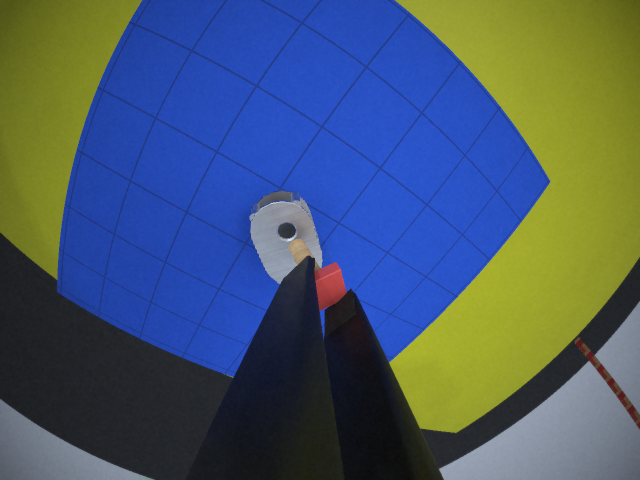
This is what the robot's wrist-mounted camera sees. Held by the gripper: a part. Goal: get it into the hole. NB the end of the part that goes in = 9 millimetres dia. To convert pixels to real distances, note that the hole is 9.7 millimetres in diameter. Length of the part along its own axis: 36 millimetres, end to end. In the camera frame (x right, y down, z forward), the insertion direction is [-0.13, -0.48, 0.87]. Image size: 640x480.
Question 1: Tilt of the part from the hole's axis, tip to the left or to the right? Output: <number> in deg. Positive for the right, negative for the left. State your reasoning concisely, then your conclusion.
Tip at (296, 246)
30 mm back along its center line: (318, 284)
If it were straight, that would be at (300, 280)
The difference has a component of 18.2 px to the right
At about 2.28 px/mm, that's 18.2 / 2.28 = 8.0 mm
Its tail end leans asin(8.0 / 30) = 15° that way, so its tip points to the left
So: -15
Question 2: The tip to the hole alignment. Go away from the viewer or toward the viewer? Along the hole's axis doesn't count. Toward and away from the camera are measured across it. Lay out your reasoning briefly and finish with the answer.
Tip at (296, 246), hole at (286, 231)
Gap along the axis ≈ 7.4 mm
Pushed straight in, it lands at (296, 239)
Its miss has a component of 8.1 px away from the viewer
Scale that way ≈ 1.66 px/mm
Offset = 8.1 / 1.66 = 4.9 mm
So: toward
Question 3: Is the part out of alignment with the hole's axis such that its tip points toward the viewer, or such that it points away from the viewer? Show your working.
Tip at (296, 246)
30 mm back along its center line: (318, 284)
If it were straight, that would be at (300, 280)
The difference has a component of 7.9 px away from the viewer
At about 1.83 px/mm, that's 7.9 / 1.83 = 4.3 mm
Its tail end leans asin(4.3 / 30) = 8° that way, so its tip points toward the viewer
So: toward
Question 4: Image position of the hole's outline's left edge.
(277, 232)
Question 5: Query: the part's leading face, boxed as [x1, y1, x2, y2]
[288, 238, 304, 253]
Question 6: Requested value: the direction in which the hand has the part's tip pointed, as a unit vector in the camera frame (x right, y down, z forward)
[-0.39, -0.57, 0.73]
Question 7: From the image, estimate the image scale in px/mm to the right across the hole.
1.9
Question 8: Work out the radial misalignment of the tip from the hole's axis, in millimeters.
6.8 mm
